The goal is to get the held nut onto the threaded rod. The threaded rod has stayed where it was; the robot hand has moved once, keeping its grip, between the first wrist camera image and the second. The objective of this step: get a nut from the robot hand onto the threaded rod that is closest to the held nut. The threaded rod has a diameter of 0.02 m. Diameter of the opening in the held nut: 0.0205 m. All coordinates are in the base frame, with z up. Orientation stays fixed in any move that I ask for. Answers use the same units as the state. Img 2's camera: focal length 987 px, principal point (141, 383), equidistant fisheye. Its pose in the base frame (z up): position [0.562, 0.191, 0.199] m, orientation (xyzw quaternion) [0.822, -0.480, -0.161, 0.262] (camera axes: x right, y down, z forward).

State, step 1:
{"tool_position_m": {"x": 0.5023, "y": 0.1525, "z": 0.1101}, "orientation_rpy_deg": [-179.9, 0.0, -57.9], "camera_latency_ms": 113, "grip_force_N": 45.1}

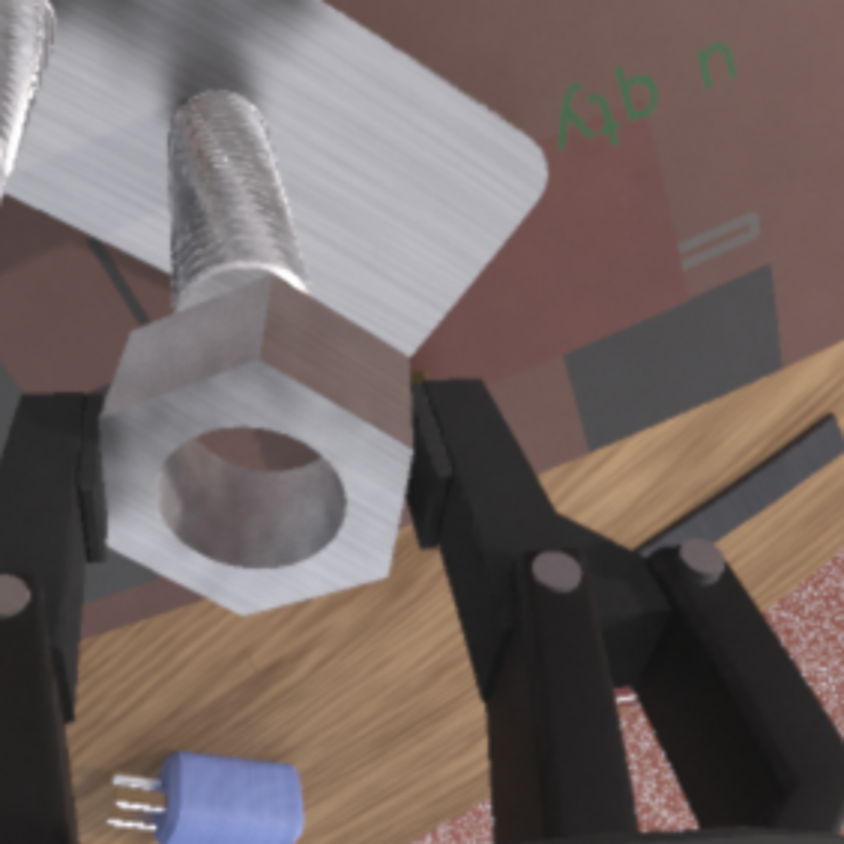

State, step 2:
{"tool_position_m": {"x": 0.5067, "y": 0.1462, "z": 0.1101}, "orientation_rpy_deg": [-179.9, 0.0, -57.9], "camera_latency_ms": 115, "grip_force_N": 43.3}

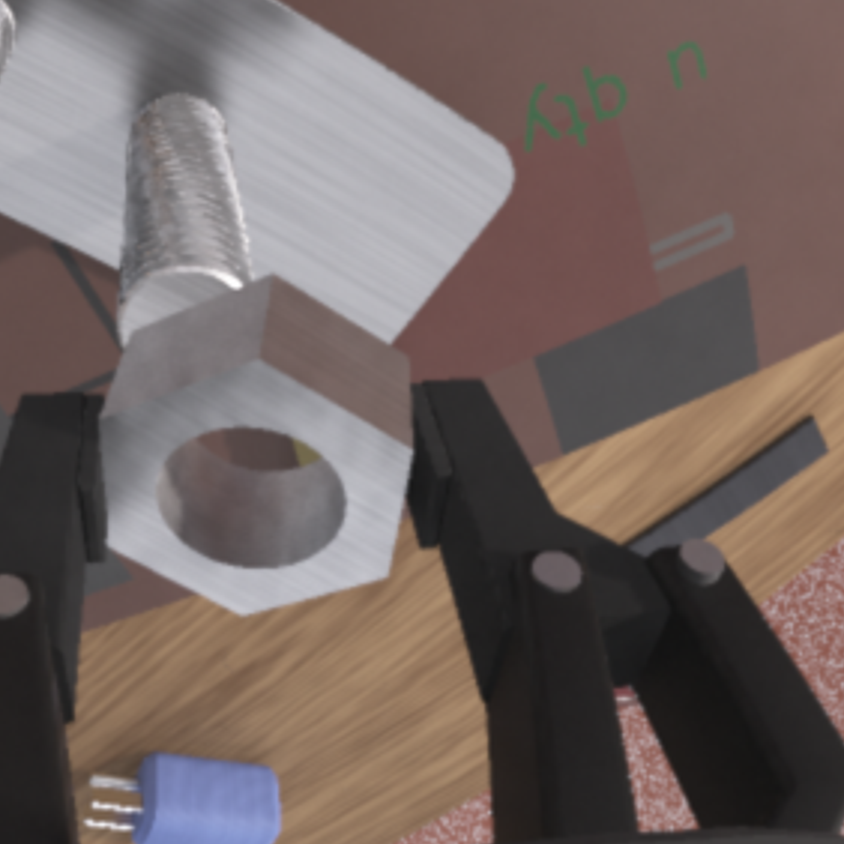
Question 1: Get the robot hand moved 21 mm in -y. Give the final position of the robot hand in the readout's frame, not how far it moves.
{"x": 0.5067, "y": 0.1252, "z": 0.1101}
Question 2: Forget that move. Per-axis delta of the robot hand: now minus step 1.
{"x": 0.0044, "y": -0.0063, "z": 0.0000}
